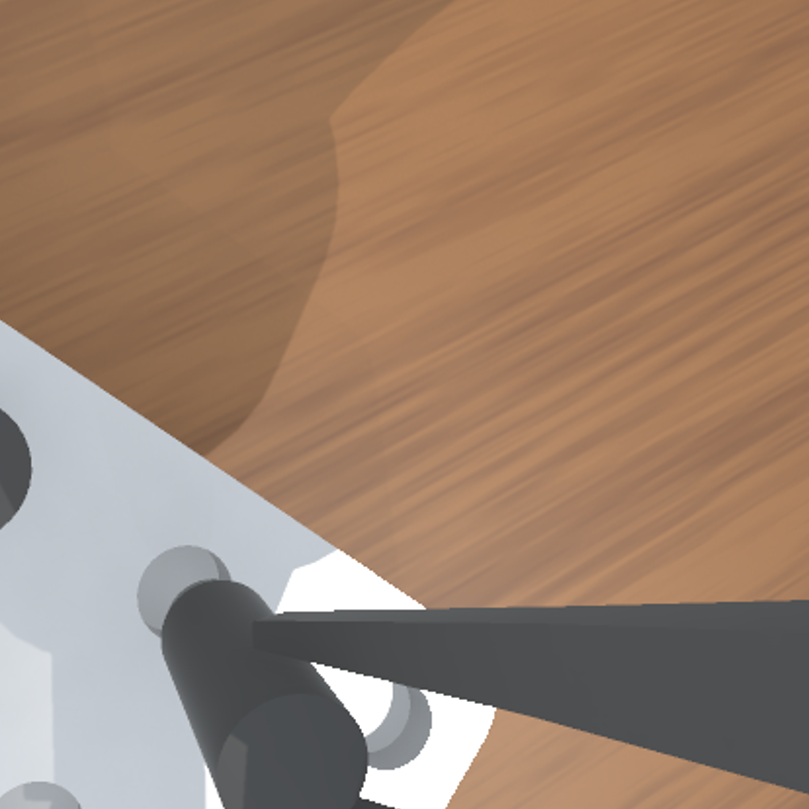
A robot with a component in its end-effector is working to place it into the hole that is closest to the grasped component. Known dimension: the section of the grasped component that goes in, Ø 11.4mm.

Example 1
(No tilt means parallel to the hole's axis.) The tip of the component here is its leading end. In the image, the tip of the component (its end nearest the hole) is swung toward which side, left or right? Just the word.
right
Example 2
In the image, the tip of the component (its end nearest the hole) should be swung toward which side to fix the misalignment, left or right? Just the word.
left
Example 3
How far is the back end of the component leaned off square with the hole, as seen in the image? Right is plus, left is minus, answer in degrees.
-3°
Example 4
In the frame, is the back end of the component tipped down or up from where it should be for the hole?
down
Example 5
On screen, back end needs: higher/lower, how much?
Higher, 6°
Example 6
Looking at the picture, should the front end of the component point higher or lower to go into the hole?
lower
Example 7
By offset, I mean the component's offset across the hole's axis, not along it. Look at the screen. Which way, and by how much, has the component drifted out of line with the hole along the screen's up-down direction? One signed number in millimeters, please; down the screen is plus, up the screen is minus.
+1.5 mm
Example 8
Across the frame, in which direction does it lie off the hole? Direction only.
right
